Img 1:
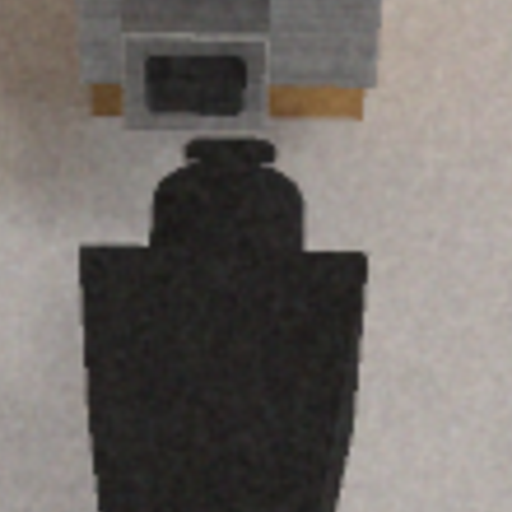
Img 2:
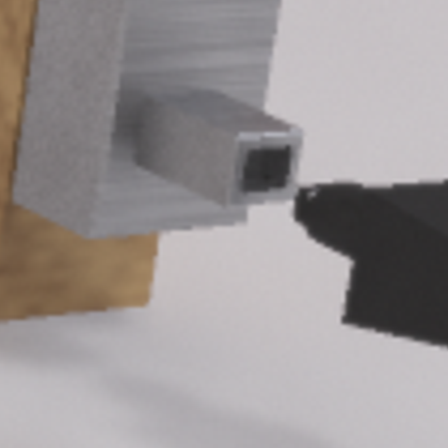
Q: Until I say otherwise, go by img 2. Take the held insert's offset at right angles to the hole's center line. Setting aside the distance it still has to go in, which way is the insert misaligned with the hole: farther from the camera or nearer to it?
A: Farther

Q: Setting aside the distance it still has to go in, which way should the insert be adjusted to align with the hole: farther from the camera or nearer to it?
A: Nearer

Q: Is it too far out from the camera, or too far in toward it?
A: Too far out from the camera, 3.6 mm.

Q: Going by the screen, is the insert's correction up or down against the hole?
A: The correction is up on the screen.

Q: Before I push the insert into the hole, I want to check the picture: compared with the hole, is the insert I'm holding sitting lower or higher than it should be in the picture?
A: lower
